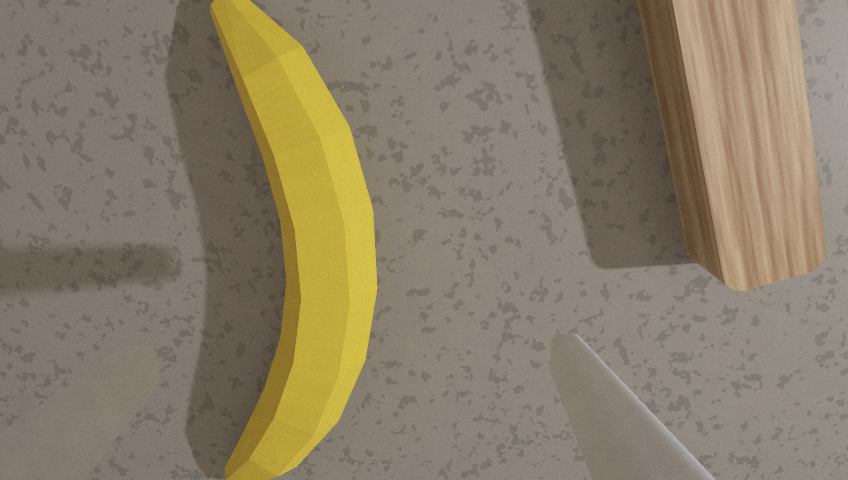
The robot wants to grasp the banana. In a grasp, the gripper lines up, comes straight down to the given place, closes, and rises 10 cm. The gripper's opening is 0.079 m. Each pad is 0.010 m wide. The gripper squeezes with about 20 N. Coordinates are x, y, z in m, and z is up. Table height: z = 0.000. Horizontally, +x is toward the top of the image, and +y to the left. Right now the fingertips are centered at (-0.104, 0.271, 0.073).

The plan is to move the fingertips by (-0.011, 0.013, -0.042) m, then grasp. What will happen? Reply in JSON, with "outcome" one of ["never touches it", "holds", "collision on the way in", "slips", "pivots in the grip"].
{"outcome": "never touches it"}

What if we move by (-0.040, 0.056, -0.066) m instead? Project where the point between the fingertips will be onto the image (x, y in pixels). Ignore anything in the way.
(211, 368)

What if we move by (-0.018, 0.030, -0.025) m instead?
(246, 373)

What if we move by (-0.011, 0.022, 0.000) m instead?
(249, 406)
